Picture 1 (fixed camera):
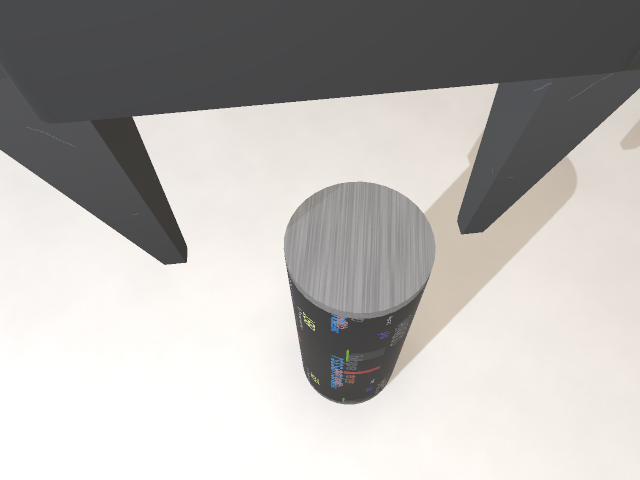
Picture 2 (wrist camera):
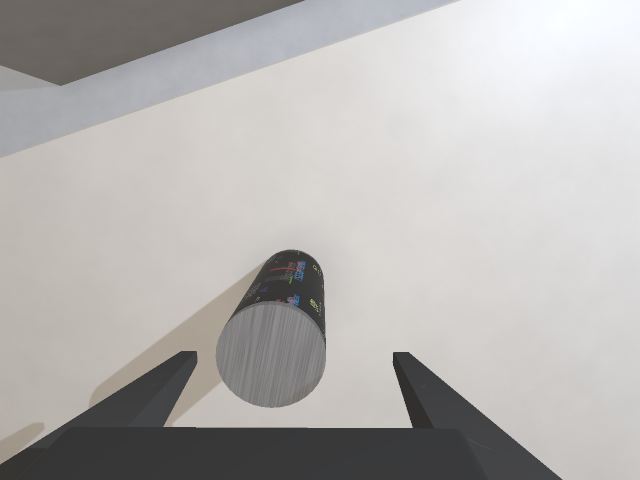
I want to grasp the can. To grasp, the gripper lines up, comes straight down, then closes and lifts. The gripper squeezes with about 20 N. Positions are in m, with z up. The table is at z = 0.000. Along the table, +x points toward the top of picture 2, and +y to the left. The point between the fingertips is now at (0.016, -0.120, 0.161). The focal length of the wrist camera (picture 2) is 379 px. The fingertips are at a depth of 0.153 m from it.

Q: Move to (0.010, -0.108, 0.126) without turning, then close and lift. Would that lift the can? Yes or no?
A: Yes

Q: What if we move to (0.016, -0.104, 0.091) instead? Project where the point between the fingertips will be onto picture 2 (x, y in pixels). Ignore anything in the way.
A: (276, 300)

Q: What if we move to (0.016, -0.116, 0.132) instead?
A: (289, 328)
